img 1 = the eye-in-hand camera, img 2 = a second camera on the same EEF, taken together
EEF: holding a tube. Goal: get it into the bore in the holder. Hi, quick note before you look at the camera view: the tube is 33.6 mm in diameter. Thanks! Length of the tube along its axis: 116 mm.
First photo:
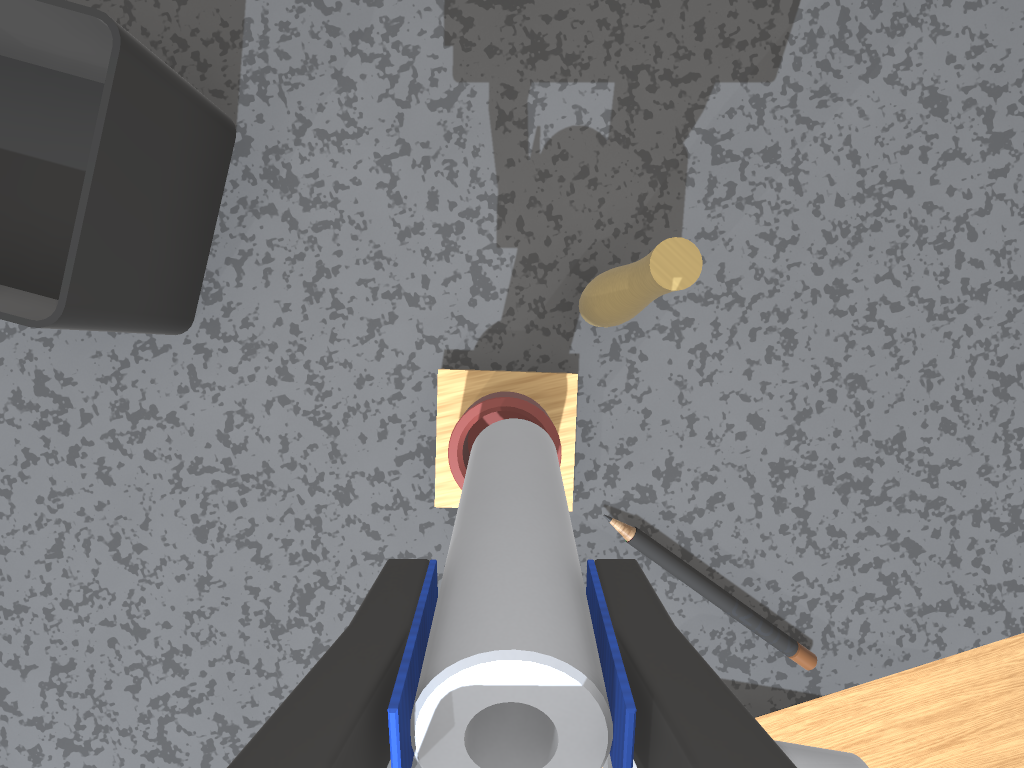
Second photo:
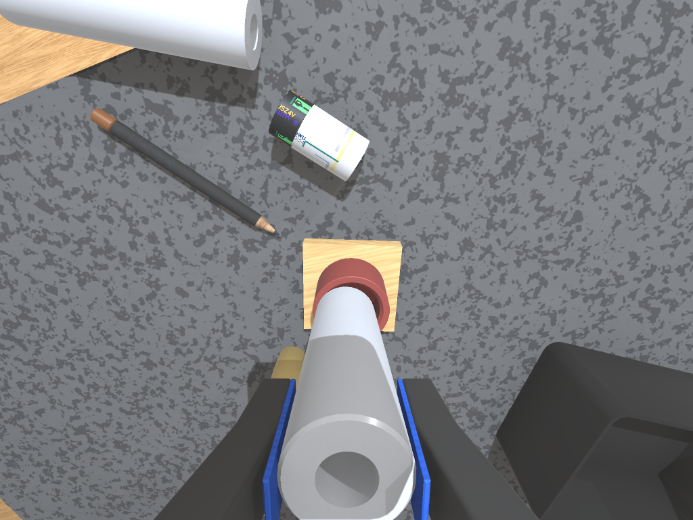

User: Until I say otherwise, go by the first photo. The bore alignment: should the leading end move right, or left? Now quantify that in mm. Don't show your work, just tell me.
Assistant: Left, 3.5 mm
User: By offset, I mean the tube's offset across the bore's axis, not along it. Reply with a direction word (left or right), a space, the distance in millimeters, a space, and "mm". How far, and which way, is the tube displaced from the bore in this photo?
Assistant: right 3.5 mm
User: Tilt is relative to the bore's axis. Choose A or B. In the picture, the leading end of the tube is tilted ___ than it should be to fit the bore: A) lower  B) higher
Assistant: B
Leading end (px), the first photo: [513, 460]
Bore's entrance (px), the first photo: [504, 453]
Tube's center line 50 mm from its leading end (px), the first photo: [513, 528]
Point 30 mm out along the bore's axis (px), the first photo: [503, 471]
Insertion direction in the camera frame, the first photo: [0.00, -0.06, 1.00]
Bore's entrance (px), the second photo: [351, 311]
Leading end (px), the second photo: [345, 315]
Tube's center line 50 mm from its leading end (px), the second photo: [345, 354]
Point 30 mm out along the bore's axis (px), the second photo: [352, 341]
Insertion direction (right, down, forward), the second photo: [0.00, -0.36, 0.93]
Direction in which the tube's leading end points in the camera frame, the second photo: [-0.01, -0.18, 0.98]
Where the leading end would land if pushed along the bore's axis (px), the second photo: [345, 309]
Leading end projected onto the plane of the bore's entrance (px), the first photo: [513, 456]
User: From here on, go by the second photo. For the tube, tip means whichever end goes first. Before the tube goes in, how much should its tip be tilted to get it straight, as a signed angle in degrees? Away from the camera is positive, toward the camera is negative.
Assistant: -11°
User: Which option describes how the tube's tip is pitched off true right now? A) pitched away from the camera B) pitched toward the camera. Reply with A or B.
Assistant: A
